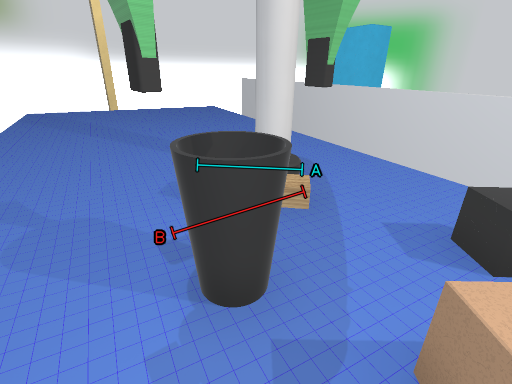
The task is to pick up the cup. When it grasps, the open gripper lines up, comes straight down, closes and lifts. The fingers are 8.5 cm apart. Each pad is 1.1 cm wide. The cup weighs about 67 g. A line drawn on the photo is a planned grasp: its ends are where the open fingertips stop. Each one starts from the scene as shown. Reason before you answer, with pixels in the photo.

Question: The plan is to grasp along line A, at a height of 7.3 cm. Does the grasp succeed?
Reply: Open fingertips: [197, 164] and [302, 169]
Way in: clear.
Between the pads: nothing. They close 0.9 cm to the side of it.
Answer: No

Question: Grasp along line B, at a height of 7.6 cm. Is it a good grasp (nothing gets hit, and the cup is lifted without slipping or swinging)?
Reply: Open fingertips: [173, 232] and [303, 191]
Way in: clear.
The fingers overlap it by 3.0 cm from their tips.
They meet a corner or a slope.
That's too steep for friction to hold.
Answer: No.
